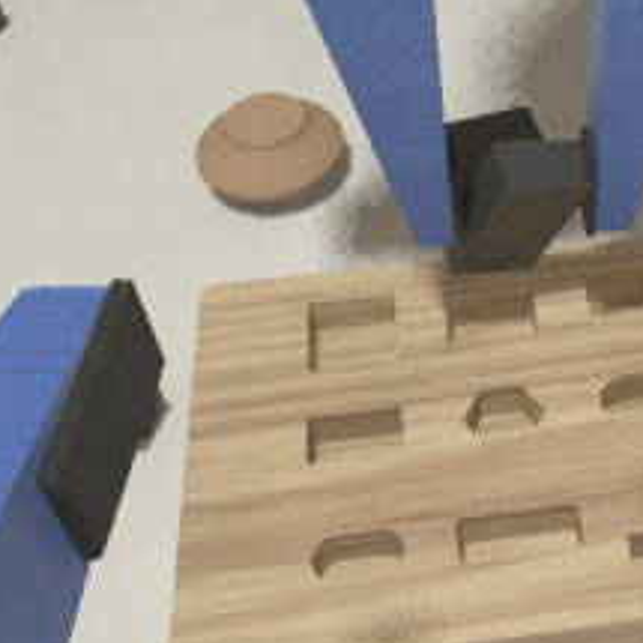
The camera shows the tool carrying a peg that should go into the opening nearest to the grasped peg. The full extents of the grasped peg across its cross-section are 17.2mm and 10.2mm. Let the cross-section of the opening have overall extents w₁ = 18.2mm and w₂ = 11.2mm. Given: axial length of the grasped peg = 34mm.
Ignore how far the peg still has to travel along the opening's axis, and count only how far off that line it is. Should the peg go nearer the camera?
Yes
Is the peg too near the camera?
No
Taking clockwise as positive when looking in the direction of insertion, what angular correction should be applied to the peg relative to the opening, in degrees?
10°
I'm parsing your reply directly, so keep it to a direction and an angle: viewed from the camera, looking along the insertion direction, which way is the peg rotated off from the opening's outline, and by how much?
counterclockwise 10°
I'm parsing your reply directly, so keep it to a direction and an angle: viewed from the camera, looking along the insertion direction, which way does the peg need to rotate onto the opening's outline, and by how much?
clockwise 10°
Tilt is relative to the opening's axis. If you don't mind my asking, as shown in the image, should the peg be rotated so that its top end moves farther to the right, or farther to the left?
Its top end should move 20° farther to the left.
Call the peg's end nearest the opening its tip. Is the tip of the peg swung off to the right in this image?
No.
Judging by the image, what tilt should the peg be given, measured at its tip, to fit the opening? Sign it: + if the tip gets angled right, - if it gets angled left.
20°
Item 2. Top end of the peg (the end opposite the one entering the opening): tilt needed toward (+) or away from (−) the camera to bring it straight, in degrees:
-16°
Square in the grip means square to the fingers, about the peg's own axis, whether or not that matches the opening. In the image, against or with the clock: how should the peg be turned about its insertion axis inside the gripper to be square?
with the clock
